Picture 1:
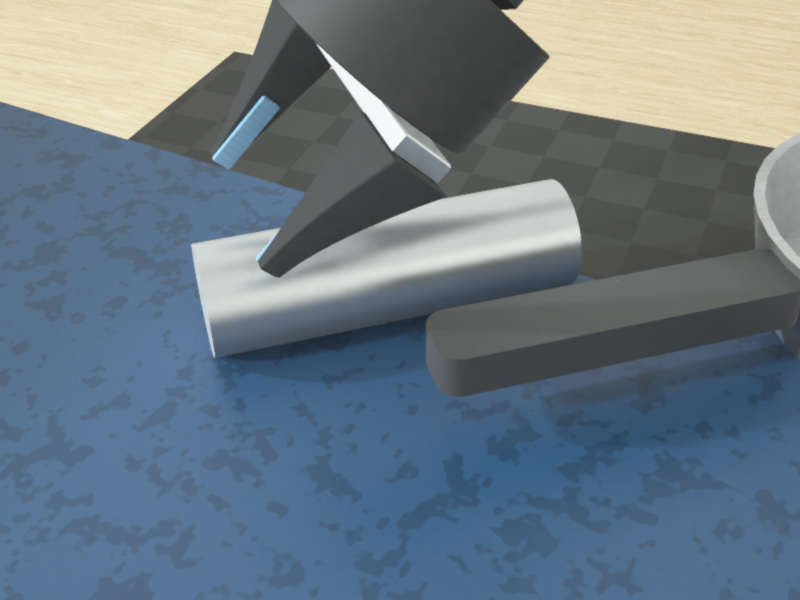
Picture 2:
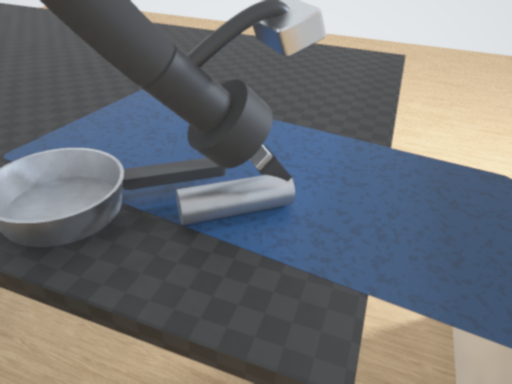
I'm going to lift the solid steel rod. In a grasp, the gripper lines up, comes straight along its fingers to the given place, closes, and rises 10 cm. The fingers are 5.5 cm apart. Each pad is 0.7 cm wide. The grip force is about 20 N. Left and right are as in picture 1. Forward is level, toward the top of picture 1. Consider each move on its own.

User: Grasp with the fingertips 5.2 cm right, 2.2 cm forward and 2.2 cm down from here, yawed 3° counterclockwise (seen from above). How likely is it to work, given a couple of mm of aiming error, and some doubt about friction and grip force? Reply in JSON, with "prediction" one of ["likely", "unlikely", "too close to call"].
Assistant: {"prediction": "unlikely"}

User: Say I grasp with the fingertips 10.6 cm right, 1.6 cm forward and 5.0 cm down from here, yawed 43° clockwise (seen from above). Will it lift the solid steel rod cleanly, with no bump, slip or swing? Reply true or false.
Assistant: false

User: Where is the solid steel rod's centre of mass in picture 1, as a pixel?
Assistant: [387, 265]

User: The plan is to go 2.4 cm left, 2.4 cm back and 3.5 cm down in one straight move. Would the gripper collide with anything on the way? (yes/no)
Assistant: yes

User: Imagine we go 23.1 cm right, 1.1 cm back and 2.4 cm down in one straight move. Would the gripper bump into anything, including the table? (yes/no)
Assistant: yes

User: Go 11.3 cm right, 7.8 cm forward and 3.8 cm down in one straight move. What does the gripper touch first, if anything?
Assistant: The solid steel rod
